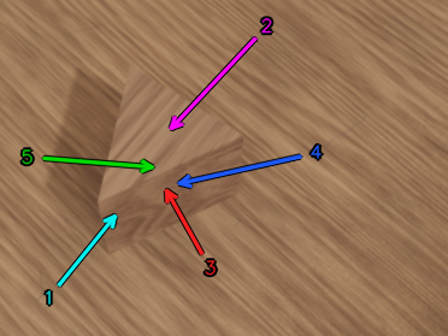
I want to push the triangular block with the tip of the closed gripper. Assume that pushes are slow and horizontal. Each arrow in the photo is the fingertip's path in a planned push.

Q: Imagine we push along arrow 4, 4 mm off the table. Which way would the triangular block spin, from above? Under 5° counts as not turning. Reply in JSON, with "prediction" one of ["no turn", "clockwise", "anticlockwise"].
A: {"prediction": "clockwise"}
